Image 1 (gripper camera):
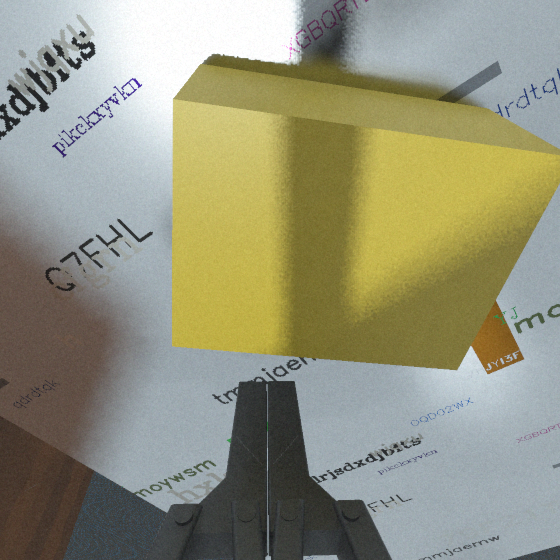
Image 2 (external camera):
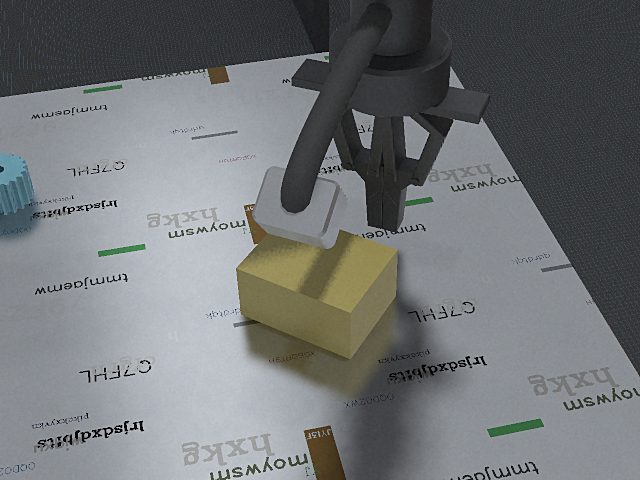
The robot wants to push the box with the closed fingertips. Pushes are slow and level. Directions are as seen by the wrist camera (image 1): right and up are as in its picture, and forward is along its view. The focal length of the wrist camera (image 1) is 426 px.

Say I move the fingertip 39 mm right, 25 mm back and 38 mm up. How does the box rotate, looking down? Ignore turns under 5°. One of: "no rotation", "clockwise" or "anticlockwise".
anticlockwise

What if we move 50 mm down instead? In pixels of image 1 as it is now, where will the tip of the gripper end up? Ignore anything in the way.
[267, 542]
